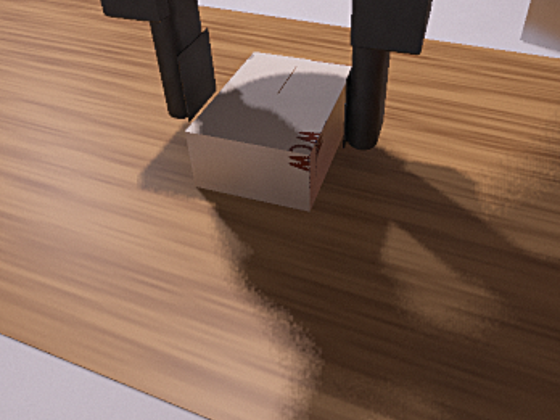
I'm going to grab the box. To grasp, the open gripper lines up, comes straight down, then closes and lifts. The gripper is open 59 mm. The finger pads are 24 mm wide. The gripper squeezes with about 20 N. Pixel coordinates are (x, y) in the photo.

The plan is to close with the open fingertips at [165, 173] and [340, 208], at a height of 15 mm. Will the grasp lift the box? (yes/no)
no
